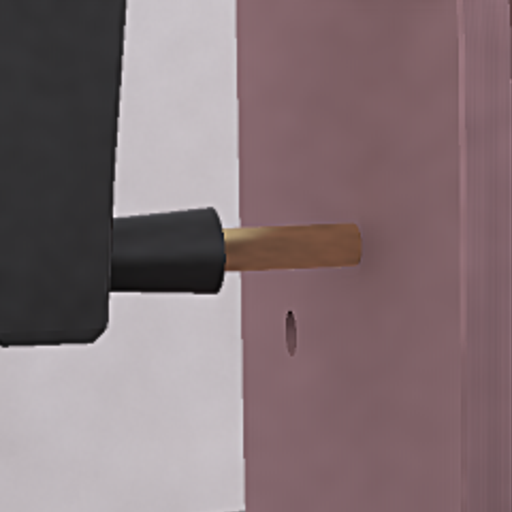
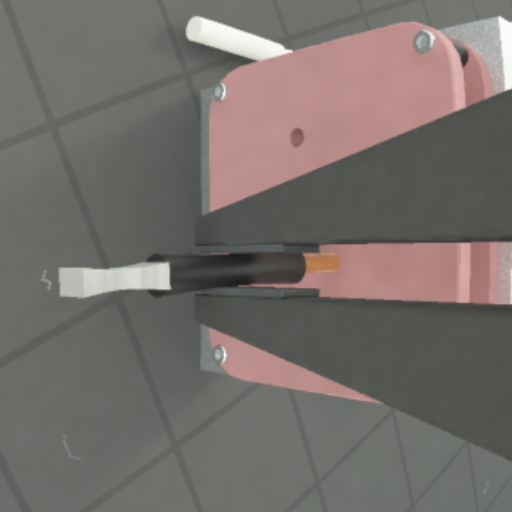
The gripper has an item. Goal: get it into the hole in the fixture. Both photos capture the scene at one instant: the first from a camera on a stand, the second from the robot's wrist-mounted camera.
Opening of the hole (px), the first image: (291, 333)
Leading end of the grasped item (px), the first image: (355, 244)
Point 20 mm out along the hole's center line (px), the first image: (72, 342)
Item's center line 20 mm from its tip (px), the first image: (122, 254)
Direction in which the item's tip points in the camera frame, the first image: [0.94, -0.08, 0.34]
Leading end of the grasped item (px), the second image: (333, 262)
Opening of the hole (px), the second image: (296, 137)
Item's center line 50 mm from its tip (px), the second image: (130, 277)
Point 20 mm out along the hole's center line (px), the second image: (228, 125)
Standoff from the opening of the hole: 1.1 mm
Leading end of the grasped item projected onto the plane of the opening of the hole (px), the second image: (336, 262)
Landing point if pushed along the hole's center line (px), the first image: (368, 244)

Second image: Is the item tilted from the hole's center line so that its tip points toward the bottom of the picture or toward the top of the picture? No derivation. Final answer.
Up

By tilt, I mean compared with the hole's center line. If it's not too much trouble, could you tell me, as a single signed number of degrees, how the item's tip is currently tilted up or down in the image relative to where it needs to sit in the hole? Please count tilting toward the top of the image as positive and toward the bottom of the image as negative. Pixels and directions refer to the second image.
+3.2°

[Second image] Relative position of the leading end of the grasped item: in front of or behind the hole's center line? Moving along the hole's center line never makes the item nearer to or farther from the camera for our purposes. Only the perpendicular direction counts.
In front

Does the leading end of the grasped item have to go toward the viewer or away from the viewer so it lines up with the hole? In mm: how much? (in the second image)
Away, 14.4 mm

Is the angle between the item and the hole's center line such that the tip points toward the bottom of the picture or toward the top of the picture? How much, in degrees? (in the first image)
Up, 0.5°
